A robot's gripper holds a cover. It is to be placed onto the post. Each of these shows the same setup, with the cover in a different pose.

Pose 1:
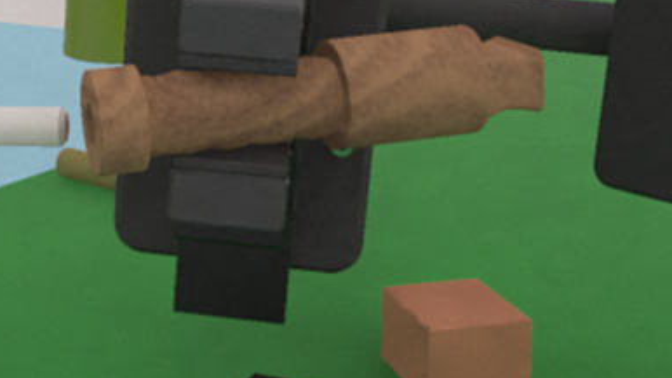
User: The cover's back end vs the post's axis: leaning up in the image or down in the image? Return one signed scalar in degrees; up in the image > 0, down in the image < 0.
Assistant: 6.9

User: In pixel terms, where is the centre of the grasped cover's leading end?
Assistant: (90, 123)

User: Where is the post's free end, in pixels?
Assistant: (66, 127)

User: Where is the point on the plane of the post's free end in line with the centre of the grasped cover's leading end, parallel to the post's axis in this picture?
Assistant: (64, 123)

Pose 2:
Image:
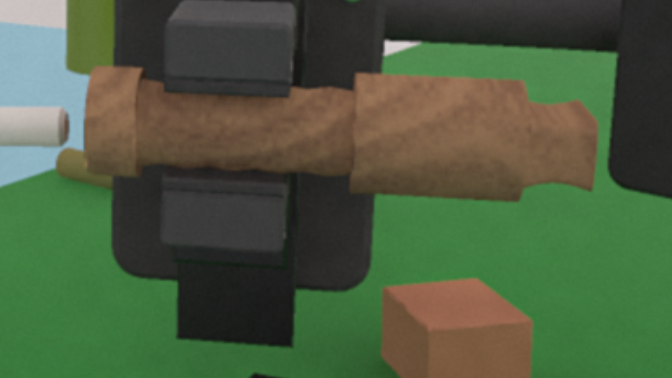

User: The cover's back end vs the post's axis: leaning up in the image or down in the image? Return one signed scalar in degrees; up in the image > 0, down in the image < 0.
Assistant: -2.5

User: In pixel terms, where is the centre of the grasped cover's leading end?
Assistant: (92, 120)

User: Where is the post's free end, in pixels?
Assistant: (66, 127)

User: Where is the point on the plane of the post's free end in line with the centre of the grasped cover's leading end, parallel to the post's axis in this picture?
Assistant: (61, 120)

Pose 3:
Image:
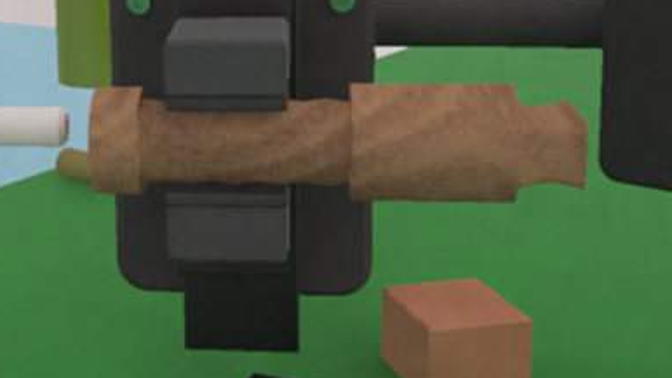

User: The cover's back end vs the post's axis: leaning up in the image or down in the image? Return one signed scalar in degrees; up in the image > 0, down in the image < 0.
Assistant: 0.0

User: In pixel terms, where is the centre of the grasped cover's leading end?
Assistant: (96, 140)

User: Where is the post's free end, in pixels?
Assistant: (66, 127)

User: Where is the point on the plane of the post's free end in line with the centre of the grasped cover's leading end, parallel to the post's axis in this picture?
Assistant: (67, 140)

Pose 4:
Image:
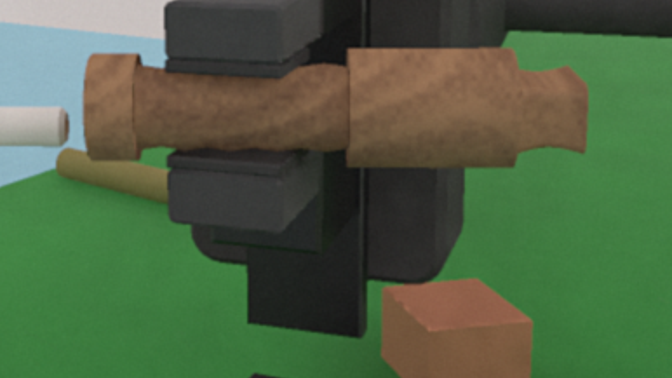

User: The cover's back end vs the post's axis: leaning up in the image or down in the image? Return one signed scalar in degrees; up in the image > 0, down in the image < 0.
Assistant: 0.0

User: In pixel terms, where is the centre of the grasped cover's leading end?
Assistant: (91, 107)

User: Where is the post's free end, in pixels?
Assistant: (66, 127)

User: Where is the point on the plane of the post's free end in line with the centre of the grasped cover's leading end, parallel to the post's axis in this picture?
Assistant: (64, 107)

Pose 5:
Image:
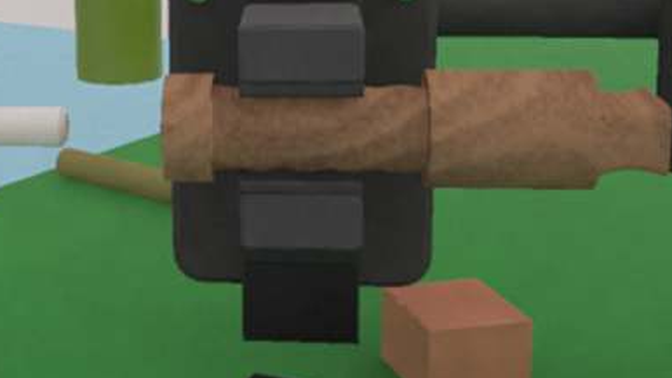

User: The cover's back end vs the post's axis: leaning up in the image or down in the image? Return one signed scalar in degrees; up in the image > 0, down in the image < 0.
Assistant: 0.0

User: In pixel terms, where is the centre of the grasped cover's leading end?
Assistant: (166, 127)

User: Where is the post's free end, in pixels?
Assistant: (66, 127)

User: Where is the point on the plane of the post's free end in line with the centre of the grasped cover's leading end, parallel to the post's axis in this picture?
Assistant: (66, 127)

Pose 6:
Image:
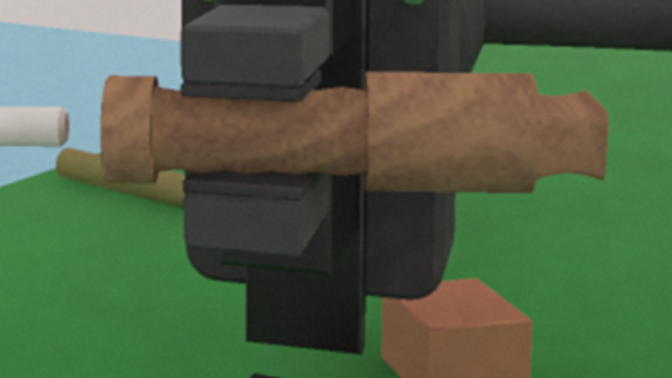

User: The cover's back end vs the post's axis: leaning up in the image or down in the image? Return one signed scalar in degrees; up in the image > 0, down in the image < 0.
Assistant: -0.3

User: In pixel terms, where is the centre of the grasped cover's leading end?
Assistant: (107, 129)

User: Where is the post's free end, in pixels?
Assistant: (66, 127)

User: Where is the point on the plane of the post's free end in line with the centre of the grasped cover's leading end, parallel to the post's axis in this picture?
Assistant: (64, 128)

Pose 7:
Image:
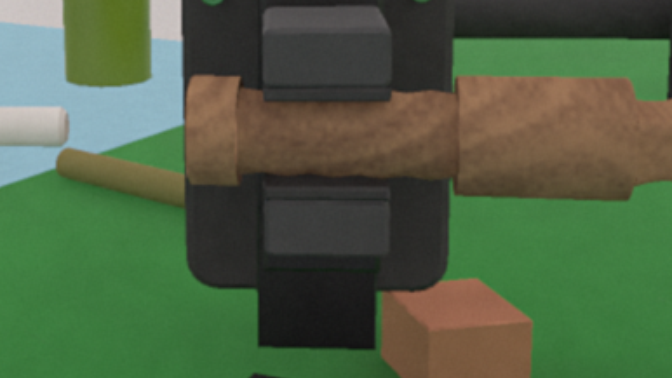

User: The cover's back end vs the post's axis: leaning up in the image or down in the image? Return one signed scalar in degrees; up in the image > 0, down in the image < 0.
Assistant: -0.9

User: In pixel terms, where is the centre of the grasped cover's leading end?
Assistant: (191, 130)

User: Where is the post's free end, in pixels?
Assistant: (66, 127)

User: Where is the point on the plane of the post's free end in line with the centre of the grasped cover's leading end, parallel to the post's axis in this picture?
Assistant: (65, 129)
